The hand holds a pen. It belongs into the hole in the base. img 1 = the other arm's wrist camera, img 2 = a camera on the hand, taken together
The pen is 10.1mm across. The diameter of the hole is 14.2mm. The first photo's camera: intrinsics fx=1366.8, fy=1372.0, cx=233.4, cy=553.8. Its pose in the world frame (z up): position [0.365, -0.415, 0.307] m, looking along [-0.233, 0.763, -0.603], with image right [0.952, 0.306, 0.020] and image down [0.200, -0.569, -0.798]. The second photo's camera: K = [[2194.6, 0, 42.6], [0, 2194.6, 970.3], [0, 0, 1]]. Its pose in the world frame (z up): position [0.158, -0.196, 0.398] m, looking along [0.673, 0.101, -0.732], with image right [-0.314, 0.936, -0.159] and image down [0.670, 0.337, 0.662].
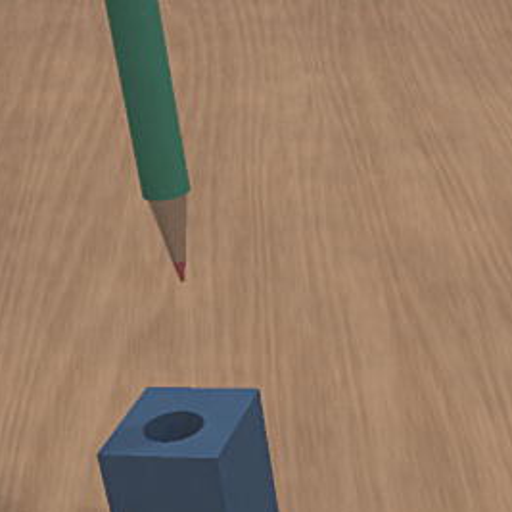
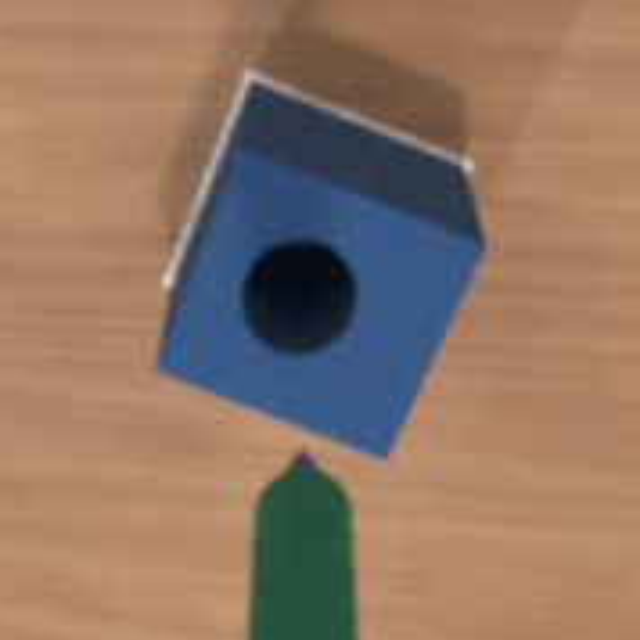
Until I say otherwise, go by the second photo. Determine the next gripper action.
Move the pen 7.9 mm to the near side. Then guide it straight in.
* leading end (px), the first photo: (182, 281)
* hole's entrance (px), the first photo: (173, 426)
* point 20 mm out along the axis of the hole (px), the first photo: (157, 346)
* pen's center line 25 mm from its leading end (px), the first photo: (161, 166)
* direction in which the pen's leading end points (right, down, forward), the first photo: [0.15, 0.82, 0.55]
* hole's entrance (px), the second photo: (299, 297)
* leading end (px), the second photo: (303, 452)
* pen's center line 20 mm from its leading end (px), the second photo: (303, 516)
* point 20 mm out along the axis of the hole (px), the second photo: (298, 345)
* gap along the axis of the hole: 33.4 mm
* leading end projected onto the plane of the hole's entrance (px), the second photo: (303, 362)
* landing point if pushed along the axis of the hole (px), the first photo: (207, 419)
